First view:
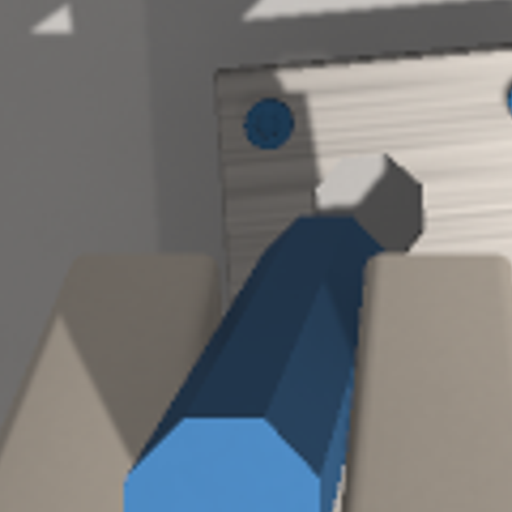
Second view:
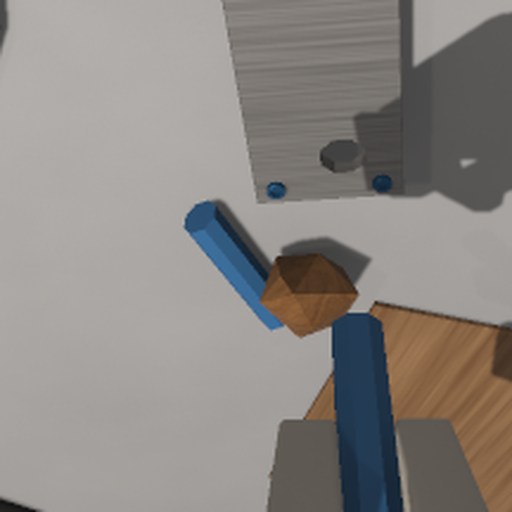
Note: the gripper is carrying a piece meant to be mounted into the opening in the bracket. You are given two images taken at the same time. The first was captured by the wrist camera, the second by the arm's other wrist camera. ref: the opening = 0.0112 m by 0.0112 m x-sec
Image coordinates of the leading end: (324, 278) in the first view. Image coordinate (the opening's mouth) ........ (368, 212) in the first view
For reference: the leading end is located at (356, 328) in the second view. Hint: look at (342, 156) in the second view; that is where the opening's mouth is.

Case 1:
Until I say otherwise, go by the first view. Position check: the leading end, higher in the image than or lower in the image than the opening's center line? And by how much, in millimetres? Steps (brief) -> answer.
Leading end at (324, 278), opening at (368, 212)
Gap along the axis ≈ 40.8 mm
Pushed straight in, it lands at (366, 182)
Its miss has a component of 30.4 px up in the image
Scale that way ≈ 10.12 px/mm
Offset = 30.4 / 10.12 = 3.0 mm
=> Higher, 3.0 mm
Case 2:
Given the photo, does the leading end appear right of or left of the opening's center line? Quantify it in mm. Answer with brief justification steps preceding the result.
Leading end at (324, 278), opening at (368, 212)
Gap along the axis ≈ 40.8 mm
Pushed straight in, it lands at (366, 182)
Its miss has a component of 2.9 px left
Scale that way ≈ 9.79 px/mm
Offset = 2.9 / 9.79 = 0.3 mm
=> Left, 0.3 mm
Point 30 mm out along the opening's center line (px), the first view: (341, 284)
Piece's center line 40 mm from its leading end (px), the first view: (250, 452)
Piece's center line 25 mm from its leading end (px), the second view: (368, 482)
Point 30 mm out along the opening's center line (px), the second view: (351, 267)
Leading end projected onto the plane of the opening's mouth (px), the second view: (343, 165)
